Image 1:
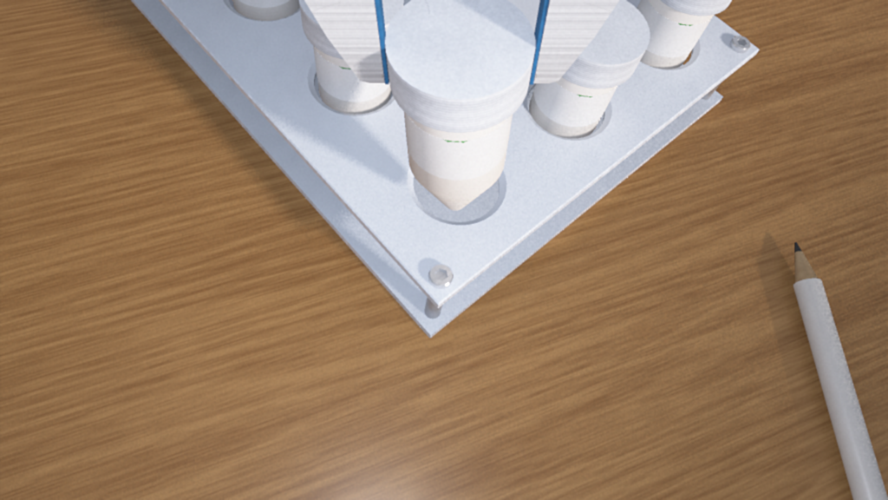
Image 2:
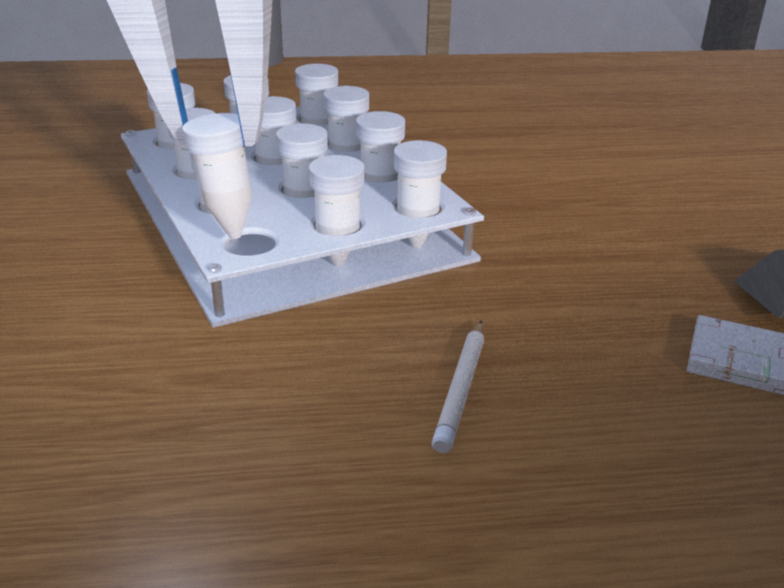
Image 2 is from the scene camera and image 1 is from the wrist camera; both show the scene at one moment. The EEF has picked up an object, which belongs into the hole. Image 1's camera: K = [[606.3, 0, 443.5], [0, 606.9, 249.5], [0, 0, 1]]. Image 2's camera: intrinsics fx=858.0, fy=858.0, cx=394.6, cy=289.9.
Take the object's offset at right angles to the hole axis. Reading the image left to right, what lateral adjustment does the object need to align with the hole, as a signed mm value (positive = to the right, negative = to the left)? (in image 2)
+6.9 mm
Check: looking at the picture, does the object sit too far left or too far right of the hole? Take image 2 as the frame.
Too far left
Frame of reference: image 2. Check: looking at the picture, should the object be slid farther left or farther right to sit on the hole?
Farther right
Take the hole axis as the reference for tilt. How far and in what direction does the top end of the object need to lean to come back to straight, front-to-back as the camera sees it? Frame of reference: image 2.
2° toward the camera
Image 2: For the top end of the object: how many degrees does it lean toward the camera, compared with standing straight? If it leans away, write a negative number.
-2°
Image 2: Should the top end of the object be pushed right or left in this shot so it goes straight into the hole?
Right.
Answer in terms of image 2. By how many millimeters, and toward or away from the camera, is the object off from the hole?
10.3 mm toward the camera.
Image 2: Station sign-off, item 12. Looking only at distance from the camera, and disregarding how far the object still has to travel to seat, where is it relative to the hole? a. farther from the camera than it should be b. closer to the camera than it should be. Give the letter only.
b
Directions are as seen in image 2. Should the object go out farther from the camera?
Yes
